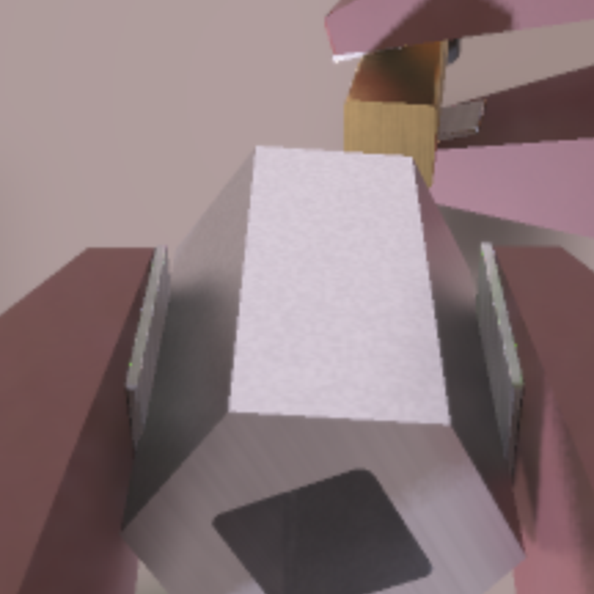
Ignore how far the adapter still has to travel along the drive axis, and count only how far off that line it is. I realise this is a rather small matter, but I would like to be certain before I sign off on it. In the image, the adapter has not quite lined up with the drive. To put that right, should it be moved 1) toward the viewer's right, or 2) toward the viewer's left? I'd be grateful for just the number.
1
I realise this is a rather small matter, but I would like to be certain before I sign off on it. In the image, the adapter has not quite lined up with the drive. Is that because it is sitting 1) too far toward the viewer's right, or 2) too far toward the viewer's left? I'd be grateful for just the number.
2
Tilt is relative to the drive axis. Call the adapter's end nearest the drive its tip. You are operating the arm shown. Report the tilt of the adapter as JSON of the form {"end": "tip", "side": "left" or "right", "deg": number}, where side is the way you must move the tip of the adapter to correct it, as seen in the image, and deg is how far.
{"end": "tip", "side": "right", "deg": 9.9}
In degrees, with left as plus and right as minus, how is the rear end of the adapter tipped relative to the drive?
-9.9°
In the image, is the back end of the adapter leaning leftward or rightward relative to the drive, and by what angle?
Rightward, 9.9°
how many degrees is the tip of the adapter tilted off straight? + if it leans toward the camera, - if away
+5.4°
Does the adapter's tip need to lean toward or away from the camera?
It needs to lean away from the camera.
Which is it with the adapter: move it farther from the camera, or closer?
Move it farther from the camera, 1.8 mm.
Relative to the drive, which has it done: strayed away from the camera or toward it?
toward
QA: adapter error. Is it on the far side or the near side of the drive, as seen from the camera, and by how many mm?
Near side, 1.8 mm
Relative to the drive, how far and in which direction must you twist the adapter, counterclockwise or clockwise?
Twist it 25.1° clockwise.
